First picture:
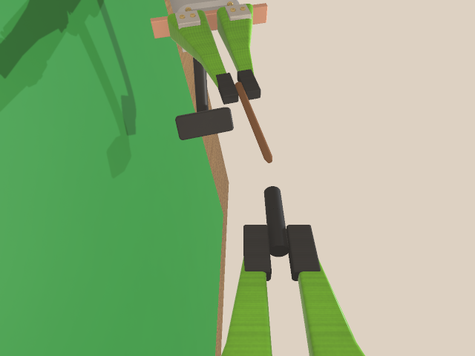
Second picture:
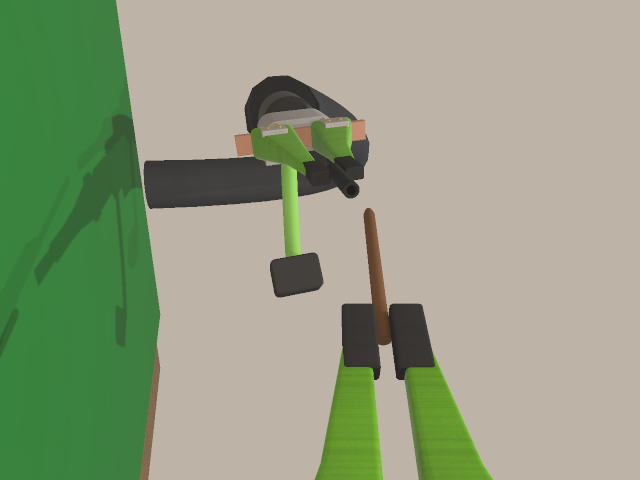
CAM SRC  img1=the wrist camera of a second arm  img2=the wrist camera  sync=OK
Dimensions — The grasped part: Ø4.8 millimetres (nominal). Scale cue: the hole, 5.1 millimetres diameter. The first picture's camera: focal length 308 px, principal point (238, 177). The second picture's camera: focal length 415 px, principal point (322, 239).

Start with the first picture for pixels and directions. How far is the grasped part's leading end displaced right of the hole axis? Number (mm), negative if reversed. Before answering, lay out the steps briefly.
Tip at (269, 161), hole at (272, 192)
Gap along the axis ≈ 22.7 mm
Pushed straight in, it lands at (273, 190)
Its miss has a component of 1.3 px right
Scale that way ≈ 2.06 px/mm
Offset = 1.3 / 2.06 = 0.6 mm
Answer: 0.6
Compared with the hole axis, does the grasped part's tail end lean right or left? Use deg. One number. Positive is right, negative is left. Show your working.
Tip at (269, 161)
50 mm back along its center line: (244, 100)
If it were straight, that would be at (264, 115)
The difference has a component of 17.1 px left
At about 1.55 px/mm, that's 17.1 / 1.55 = 11.0 mm
Its tail end leans asin(11.0 / 50) = 13° that way, so its tip points right
Answer: -13
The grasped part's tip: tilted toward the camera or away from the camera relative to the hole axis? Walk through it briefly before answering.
Tip at (269, 161)
50 mm back along its center line: (244, 100)
If it were straight, that would be at (264, 115)
The difference has a component of 19.3 px toward the camera
At about 1.39 px/mm, that's 19.3 / 1.39 = 13.9 mm
Its tail end leans asin(13.9 / 50) = 16° that way, so its tip points away from the camera
Answer: Away
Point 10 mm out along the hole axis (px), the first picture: (270, 178)
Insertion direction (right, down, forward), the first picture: [0.00, 0.66, -0.75]
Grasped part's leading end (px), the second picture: (368, 210)
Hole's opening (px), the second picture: (351, 190)
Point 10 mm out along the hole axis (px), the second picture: (358, 197)
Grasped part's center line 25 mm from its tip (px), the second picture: (373, 250)
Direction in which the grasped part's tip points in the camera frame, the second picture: [0.01, -0.66, 0.75]
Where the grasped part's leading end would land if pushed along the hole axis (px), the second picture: (352, 193)
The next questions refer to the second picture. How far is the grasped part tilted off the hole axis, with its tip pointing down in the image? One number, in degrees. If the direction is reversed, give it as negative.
-15
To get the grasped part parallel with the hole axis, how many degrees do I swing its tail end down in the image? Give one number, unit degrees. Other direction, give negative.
-15
